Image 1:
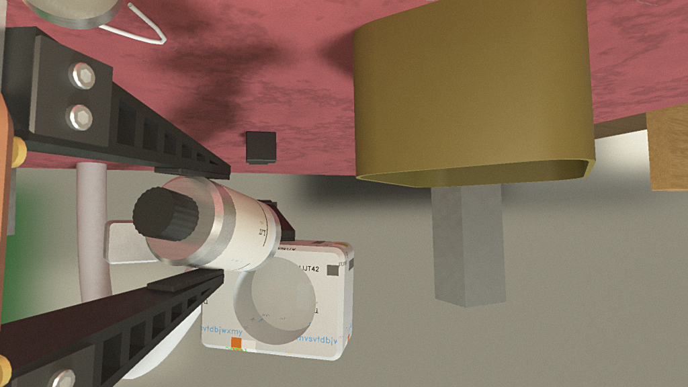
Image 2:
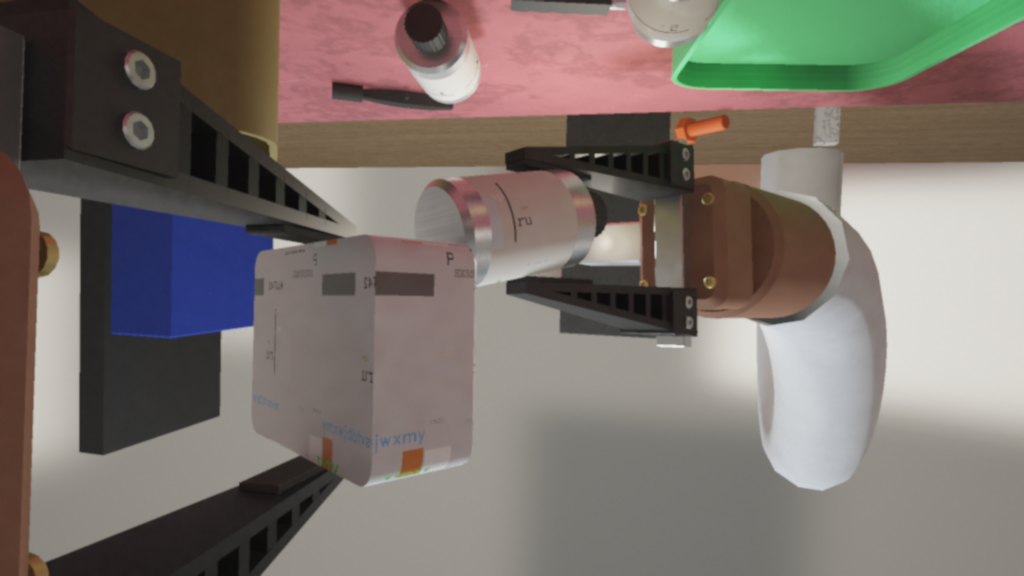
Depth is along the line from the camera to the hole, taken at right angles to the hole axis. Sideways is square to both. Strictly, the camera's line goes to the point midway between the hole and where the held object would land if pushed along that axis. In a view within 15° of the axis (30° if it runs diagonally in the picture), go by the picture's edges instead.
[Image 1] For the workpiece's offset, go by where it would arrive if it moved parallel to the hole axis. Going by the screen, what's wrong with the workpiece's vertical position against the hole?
It's high
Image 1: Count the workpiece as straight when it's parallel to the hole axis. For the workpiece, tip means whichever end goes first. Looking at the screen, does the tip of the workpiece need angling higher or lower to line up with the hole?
Higher
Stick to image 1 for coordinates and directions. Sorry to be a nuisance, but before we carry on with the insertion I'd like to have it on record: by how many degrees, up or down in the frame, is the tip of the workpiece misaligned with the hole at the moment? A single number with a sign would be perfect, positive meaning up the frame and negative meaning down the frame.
-13.1°
